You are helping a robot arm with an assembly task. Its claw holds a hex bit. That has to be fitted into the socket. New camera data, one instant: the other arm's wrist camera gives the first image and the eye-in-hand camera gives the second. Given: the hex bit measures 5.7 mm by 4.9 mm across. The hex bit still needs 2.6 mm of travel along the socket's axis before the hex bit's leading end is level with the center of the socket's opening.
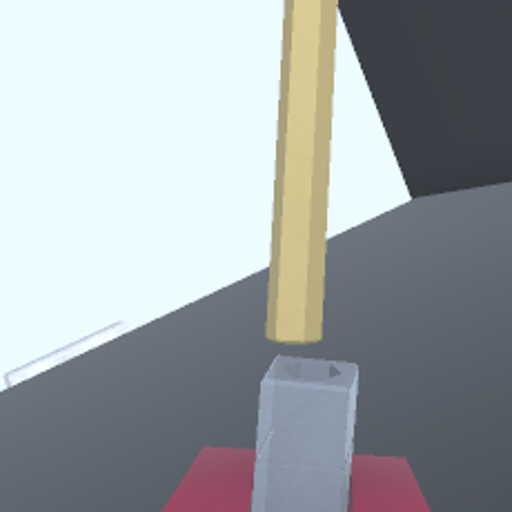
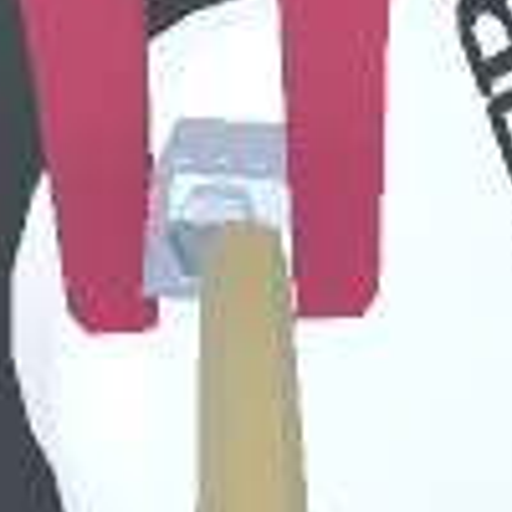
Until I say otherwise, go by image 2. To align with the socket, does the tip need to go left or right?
Left
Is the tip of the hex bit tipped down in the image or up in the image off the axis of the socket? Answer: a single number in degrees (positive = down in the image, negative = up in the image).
-10.7
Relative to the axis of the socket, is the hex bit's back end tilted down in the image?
Yes
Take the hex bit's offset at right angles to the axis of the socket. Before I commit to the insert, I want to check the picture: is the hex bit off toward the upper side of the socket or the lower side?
It's off toward the lower side in the picture.
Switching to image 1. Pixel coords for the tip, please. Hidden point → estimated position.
(293, 341)
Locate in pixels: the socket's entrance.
(311, 370)
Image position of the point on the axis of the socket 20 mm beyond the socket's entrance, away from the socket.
(326, 174)
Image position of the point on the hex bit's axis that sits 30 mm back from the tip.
(308, 47)
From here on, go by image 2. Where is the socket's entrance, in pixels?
(213, 239)
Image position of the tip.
(244, 256)
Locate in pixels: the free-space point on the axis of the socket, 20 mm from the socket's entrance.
(200, 289)
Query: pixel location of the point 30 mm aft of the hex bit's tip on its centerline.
(250, 446)
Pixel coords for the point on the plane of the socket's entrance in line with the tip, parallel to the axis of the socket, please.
(245, 250)
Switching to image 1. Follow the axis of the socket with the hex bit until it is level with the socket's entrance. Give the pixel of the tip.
(291, 366)
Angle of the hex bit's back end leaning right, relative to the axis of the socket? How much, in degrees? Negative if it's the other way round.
-1.3
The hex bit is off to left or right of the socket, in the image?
Left
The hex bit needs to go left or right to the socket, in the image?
Right
